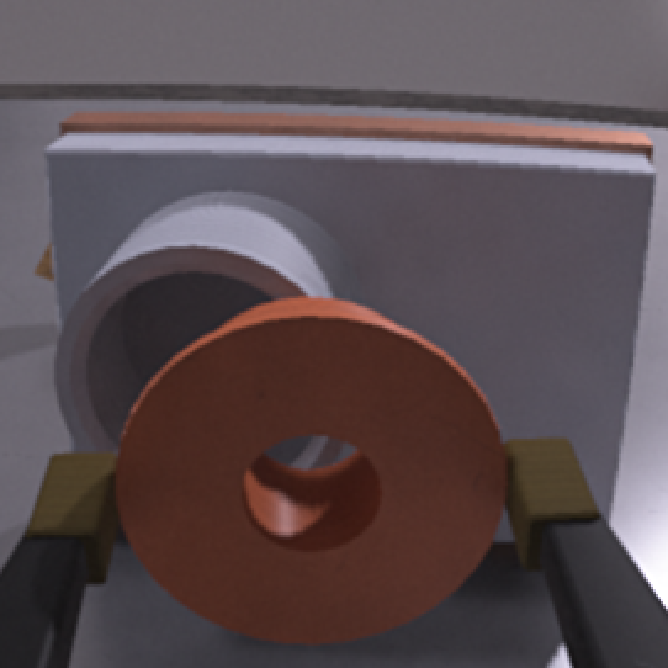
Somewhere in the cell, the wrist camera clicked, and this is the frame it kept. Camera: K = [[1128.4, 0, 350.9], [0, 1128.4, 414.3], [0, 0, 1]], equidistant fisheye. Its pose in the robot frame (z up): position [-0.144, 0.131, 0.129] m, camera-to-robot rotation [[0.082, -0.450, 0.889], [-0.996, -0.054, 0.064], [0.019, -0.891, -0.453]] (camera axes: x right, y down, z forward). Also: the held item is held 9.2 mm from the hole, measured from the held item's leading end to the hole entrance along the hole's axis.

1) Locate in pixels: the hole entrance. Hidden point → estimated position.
(200,392)
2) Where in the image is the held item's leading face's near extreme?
(353,303)
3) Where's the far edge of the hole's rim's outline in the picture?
(168,489)
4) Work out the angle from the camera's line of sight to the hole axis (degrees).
28
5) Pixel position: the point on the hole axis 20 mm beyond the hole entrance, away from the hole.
(172,452)
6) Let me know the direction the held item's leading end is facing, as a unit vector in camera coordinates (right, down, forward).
[-0.05, -0.50, 0.87]
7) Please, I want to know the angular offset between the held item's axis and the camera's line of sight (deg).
30
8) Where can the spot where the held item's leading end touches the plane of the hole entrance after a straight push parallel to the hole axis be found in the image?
(316,390)
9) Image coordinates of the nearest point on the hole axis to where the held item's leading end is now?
(188,418)
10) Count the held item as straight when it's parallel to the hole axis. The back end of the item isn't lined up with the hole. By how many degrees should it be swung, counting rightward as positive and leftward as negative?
-8°
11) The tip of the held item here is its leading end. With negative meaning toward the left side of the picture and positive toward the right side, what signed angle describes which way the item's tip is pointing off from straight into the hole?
-8°
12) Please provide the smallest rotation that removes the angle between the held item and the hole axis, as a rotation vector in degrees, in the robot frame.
[0, 3, -7]
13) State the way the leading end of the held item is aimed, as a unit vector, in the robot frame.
[0.99, 0.13, 0.05]
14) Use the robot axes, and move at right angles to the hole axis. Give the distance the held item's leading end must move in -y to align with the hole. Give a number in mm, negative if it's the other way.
-18.5
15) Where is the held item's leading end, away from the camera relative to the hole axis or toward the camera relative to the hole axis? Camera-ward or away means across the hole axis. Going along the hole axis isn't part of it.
toward
